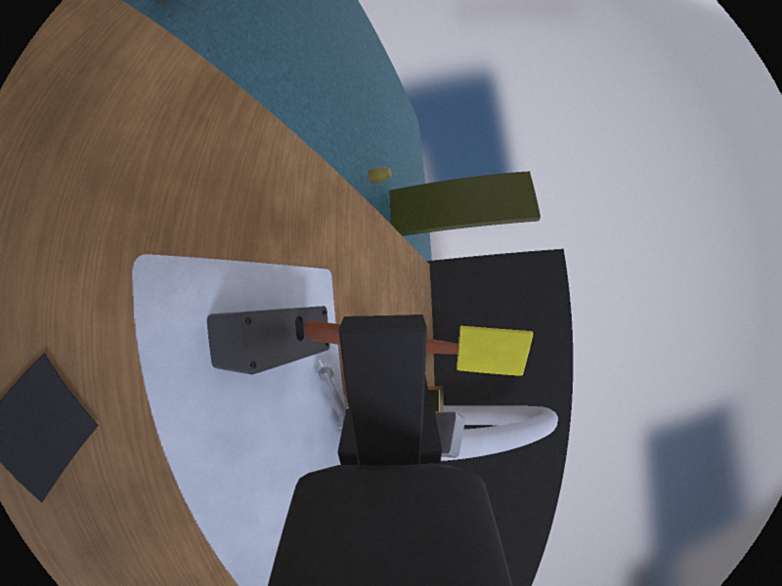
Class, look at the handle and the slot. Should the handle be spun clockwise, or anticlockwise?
clockwise

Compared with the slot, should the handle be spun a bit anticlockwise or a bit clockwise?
clockwise

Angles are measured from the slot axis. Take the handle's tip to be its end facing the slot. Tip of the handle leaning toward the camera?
Yes

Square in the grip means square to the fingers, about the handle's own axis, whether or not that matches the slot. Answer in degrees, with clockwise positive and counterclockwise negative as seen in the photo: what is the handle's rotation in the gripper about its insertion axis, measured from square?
-10°

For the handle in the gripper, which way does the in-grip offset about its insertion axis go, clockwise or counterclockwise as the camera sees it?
counterclockwise

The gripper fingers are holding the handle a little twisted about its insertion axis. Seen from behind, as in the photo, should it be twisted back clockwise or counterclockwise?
Clockwise

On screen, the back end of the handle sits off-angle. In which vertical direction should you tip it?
Up

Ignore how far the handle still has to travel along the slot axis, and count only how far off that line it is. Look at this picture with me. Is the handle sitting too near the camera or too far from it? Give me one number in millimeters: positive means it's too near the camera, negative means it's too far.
+4 mm
